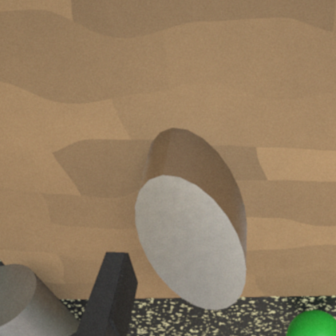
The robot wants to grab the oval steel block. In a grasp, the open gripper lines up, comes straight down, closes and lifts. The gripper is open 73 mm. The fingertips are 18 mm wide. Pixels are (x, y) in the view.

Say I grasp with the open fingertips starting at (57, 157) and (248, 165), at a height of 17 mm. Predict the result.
It slips out as the fingers close.
